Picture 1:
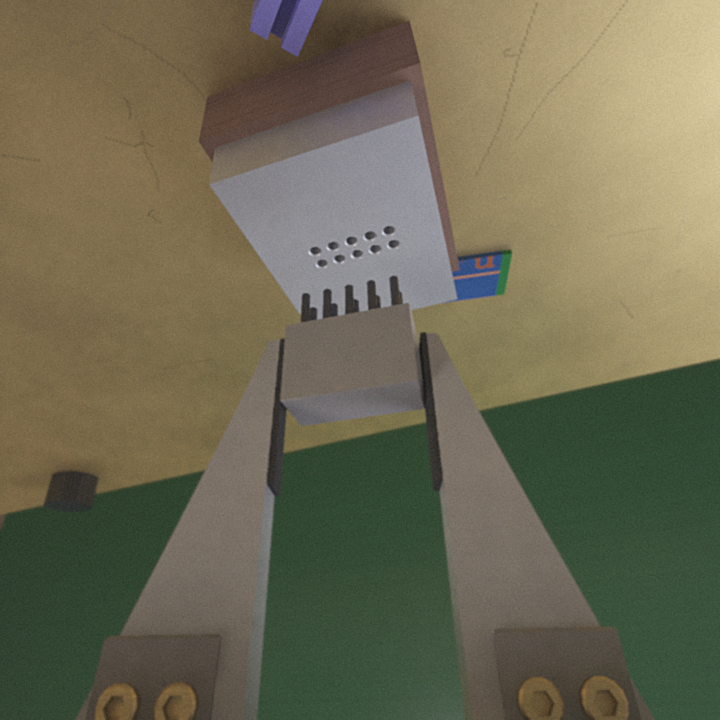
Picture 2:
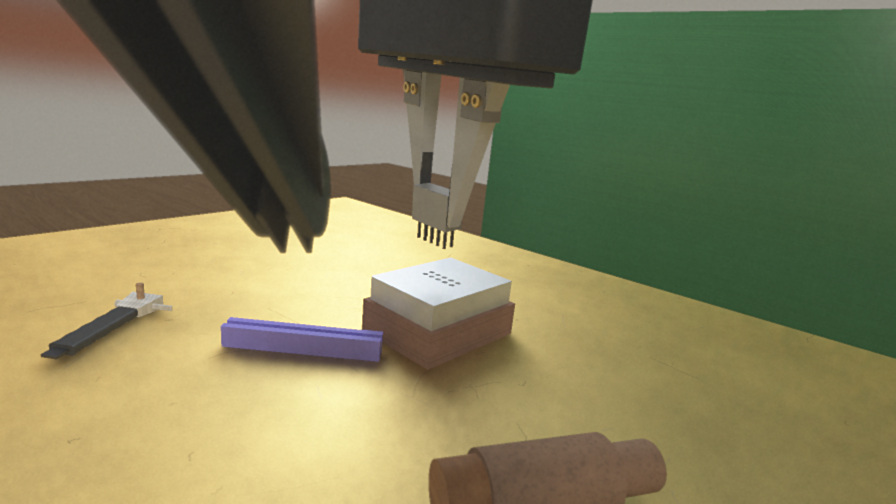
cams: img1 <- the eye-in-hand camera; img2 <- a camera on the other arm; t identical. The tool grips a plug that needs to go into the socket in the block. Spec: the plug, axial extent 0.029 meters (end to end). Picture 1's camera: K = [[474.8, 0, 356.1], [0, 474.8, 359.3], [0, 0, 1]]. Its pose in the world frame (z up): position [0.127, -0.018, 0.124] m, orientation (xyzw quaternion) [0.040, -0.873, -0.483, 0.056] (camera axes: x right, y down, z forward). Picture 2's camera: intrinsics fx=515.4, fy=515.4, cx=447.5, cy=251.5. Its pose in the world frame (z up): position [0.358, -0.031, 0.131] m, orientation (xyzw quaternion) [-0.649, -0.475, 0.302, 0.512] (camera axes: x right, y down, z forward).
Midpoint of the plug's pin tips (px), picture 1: [352, 294]
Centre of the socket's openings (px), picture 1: [354, 248]
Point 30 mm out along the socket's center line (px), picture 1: [361, 341]
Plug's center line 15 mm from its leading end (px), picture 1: [353, 347]
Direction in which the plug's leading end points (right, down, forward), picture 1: [-0.02, -0.82, 0.57]
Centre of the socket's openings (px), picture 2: [441, 278]
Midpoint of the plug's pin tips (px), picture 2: [434, 242]
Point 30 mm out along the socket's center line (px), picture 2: [446, 226]
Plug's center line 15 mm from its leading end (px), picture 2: [436, 215]
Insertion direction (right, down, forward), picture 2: [-0.09, 0.95, 0.29]
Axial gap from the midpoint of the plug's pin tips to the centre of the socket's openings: 22 mm
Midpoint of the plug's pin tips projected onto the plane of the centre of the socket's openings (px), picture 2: [431, 280]
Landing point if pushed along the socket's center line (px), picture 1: [347, 227]
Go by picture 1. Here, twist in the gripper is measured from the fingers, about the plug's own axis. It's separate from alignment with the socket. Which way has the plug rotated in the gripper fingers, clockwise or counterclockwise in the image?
Counterclockwise
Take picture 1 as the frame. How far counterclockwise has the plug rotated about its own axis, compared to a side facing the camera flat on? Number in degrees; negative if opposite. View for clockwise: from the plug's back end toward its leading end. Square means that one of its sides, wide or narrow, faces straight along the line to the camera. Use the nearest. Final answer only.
+14.0
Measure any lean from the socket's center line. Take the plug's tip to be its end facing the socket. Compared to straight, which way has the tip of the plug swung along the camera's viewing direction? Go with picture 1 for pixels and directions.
Away from the camera
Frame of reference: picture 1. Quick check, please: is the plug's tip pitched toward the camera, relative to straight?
No
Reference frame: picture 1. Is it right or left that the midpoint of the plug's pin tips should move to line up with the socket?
Right
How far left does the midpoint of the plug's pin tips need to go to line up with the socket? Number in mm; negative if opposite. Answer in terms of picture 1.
-1
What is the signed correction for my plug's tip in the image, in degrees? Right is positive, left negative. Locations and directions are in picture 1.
-1.9°
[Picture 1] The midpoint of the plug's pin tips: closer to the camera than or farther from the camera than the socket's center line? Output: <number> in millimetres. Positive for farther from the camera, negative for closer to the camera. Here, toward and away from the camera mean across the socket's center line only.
-7
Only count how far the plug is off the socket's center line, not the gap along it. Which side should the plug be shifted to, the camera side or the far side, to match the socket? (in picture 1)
The far side, 7 mm.
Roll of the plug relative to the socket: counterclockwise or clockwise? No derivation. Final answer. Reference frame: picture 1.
Clockwise
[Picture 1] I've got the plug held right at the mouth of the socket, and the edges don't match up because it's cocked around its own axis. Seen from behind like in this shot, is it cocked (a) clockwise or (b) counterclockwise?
a
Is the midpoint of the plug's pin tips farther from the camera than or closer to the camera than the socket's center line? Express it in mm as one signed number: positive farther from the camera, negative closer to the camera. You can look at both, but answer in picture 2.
-5
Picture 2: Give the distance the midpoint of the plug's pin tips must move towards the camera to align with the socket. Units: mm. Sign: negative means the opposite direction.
-5
